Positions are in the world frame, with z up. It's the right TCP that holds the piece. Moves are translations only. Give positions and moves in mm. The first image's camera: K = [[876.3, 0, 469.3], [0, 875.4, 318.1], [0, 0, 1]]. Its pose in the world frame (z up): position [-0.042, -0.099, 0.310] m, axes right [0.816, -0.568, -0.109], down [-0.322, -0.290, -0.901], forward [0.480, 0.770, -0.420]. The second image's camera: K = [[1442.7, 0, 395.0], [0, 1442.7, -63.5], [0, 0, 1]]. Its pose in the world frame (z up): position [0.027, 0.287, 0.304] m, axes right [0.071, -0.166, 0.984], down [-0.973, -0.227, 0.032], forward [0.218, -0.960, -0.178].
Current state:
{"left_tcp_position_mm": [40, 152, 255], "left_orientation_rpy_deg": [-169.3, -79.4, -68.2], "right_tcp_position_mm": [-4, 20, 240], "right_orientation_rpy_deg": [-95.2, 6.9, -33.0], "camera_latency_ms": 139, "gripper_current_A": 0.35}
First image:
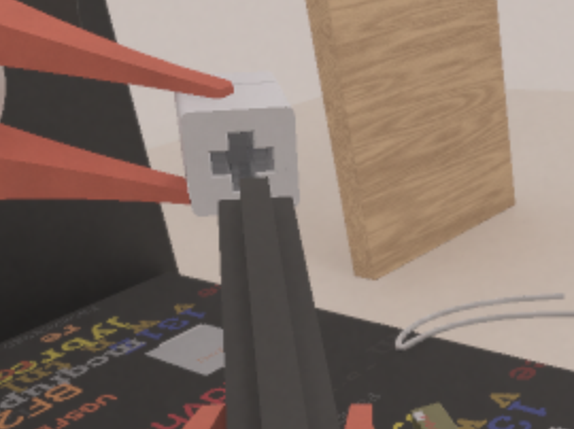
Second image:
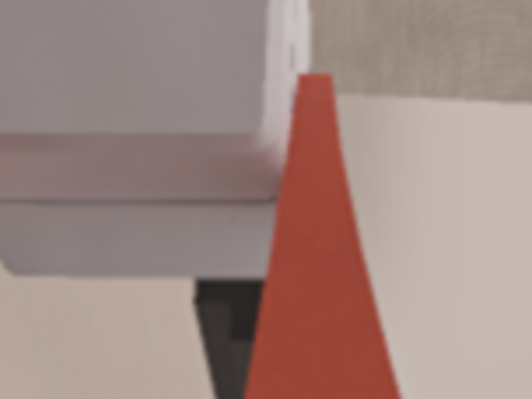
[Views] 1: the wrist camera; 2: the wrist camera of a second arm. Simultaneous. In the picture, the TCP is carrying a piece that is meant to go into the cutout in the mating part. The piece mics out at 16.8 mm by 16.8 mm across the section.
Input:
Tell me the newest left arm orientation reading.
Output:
[-169.3, -79.4, -68.2]
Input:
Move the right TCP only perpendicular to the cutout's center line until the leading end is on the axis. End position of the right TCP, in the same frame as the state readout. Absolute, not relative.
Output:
[-2, 20, 234]
